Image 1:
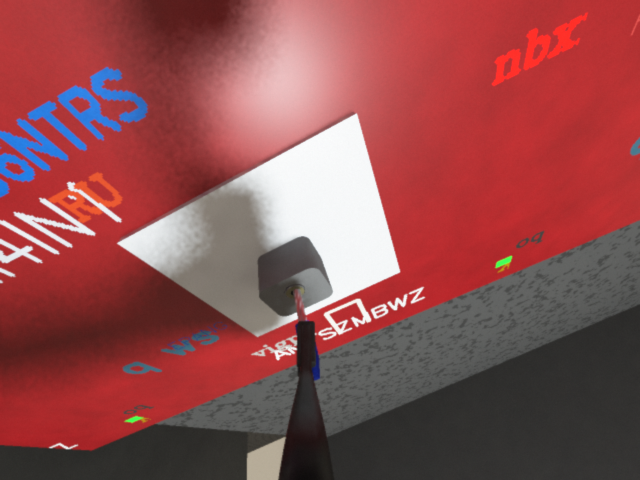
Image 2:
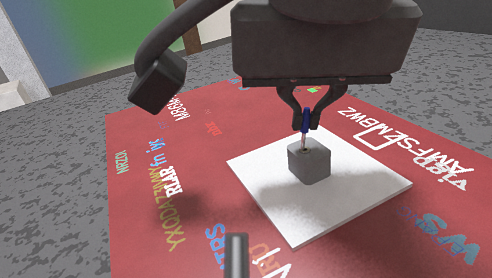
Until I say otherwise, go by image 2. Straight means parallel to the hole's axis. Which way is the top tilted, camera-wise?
Away from the camera.
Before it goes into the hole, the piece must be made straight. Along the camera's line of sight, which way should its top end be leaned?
Toward the camera
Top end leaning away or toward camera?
away
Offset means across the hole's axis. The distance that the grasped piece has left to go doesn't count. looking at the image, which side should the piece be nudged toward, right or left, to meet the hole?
right
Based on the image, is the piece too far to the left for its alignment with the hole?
Yes
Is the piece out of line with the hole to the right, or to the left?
left
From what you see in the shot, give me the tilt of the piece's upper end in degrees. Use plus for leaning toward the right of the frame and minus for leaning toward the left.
8°
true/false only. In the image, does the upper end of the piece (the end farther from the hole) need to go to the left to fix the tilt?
true
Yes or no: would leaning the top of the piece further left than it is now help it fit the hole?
yes
